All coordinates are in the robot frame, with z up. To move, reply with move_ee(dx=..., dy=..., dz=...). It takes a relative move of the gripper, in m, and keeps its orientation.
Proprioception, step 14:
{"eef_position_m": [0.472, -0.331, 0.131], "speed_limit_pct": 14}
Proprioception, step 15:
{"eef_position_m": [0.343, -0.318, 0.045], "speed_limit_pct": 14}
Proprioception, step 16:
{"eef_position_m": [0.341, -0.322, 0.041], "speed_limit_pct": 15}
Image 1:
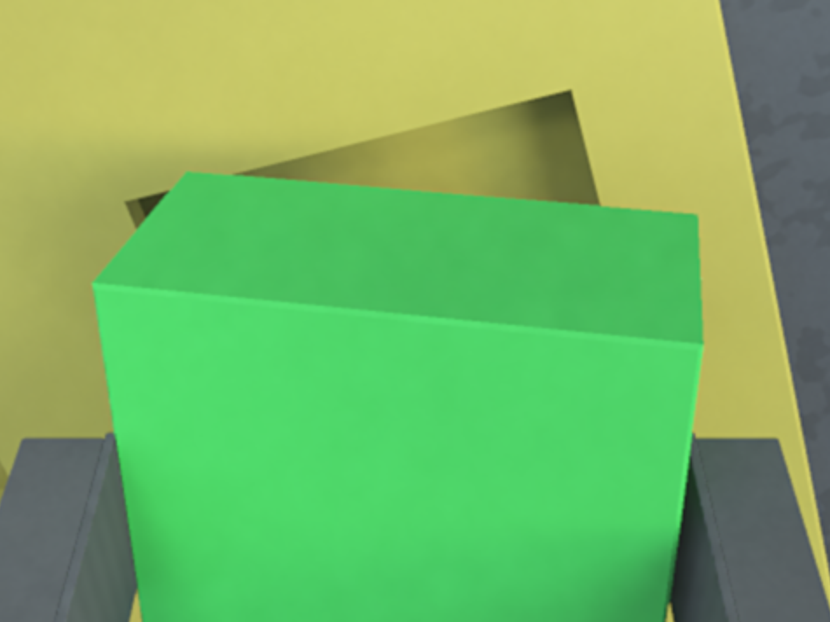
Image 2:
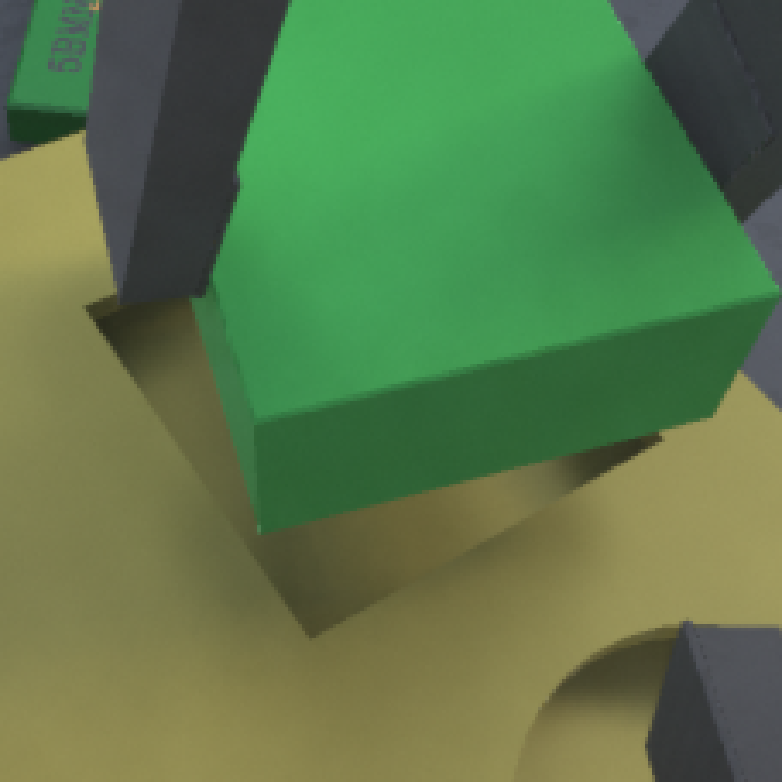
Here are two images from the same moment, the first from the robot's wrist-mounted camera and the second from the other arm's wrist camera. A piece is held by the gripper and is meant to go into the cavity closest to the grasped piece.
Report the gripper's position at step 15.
[0.343, -0.318, 0.045]
